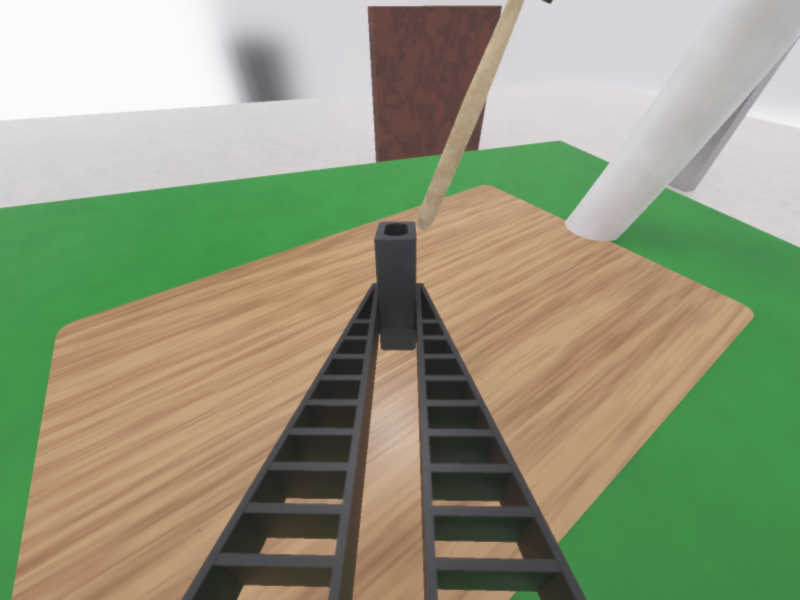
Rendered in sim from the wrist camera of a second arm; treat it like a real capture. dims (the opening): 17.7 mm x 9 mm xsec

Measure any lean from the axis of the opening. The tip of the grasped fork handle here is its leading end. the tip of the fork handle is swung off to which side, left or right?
left
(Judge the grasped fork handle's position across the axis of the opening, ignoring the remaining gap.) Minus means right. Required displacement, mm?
9.9 mm
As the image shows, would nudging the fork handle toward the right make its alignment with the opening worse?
Yes
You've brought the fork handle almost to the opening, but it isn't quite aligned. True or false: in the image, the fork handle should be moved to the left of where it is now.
True
